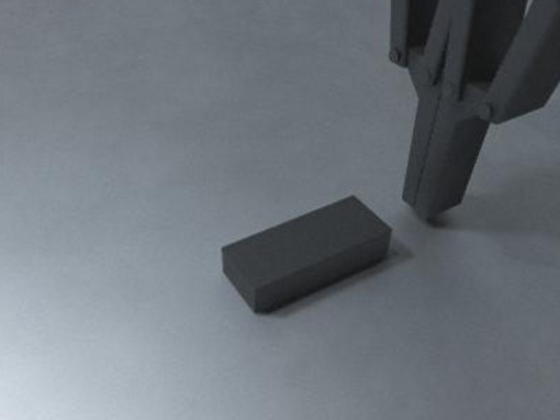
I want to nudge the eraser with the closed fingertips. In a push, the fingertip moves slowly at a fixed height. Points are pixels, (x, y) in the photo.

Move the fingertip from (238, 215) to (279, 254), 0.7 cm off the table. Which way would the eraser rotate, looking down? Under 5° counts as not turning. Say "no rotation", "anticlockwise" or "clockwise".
anticlockwise
